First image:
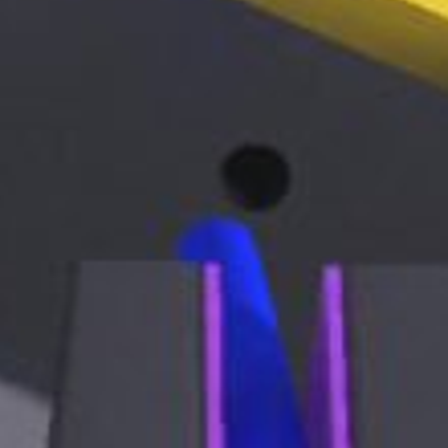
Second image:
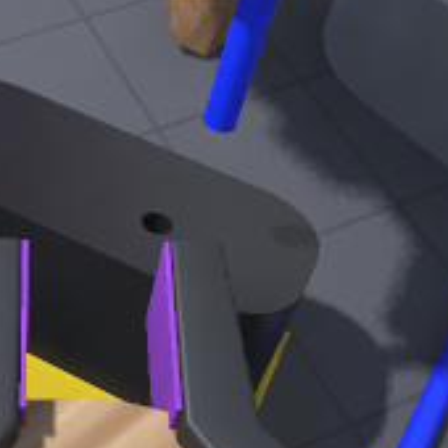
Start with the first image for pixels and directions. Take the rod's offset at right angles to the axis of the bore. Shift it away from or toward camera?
Away
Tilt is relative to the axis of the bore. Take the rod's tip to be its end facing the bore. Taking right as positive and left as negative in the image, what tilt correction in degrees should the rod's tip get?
2°
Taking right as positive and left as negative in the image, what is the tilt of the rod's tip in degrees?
-2°
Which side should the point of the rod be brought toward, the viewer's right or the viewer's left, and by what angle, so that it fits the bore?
The viewer's right, 2°
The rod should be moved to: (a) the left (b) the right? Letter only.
b
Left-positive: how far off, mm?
3.2 mm
